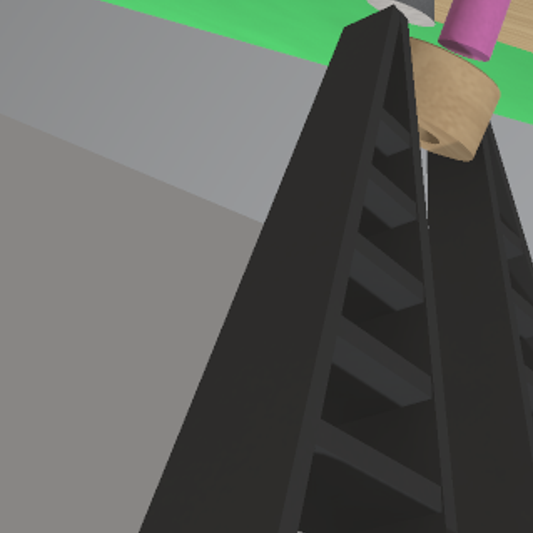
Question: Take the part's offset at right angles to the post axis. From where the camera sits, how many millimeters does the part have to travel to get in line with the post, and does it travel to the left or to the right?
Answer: 2.3 mm, to the right

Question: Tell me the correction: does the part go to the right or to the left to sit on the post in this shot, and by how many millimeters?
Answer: To the right, 2.3 millimeters

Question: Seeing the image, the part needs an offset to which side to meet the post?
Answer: The right

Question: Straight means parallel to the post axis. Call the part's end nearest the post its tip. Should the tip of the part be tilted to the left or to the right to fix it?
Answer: The tip should be tilted to the left.

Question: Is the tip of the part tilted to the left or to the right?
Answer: The tip is tilted to the right.

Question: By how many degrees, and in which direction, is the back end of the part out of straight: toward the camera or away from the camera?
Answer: 5°, toward the camera
